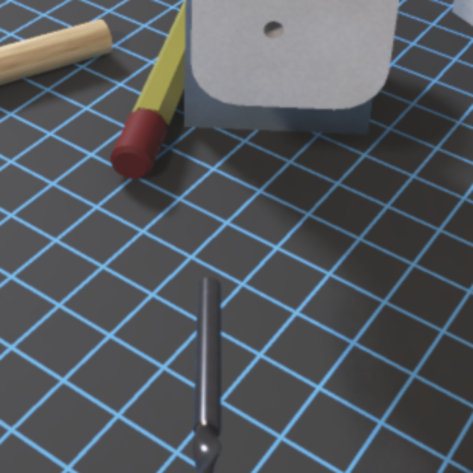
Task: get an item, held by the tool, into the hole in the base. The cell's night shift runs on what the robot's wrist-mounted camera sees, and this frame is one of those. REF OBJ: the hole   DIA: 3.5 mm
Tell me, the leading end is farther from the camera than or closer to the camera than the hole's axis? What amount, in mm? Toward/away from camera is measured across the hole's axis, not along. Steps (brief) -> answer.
Leading end at (209, 285), hole at (273, 29)
Gap along the axis ≈ 53.8 mm
Pushed straight in, it lands at (223, 55)
Its miss has a component of 26.5 px farther from the camera
Scale that way ≈ 4.9 px/mm
Offset = 26.5 / 4.9 = 5.4 mm
=> Farther, 5.4 mm

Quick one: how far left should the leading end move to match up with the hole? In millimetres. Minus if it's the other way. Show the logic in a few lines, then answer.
Leading end at (209, 285), hole at (273, 29)
Gap along the axis ≈ 53.8 mm
Pushed straight in, it lands at (223, 55)
Its miss has a component of 48.9 px left
Scale that way ≈ 5.84 px/mm
Offset = 48.9 / 5.84 = 8.4 mm
=> -8.4

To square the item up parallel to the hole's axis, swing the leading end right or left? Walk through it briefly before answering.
Leading end at (209, 285)
20 mm back along its center line: (207, 399)
If it were straight, that would be at (201, 416)
The difference has a component of 6.7 px right
At about 8.91 px/mm, that's 6.7 / 8.91 = 0.8 mm
Its back end leans asin(0.8 / 20) = 2° that way, so its leading end points left
=> Right

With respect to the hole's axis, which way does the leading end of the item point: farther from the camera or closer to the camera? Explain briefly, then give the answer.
Leading end at (209, 285)
20 mm back along its center line: (207, 399)
If it were straight, that would be at (201, 416)
The difference has a component of 15.5 px closer to the camera
At about 5.71 px/mm, that's 15.5 / 5.71 = 2.7 mm
Its back end leans asin(2.7 / 20) = 8° that way, so its leading end points farther from the camera
=> Farther
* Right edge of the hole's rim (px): (283, 30)
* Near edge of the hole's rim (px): (273, 21)
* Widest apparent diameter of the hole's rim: 20 px
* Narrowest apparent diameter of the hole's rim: 17 px
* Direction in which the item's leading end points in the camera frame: [-0.04, -0.44, 0.90]
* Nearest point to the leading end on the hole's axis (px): (275, 256)
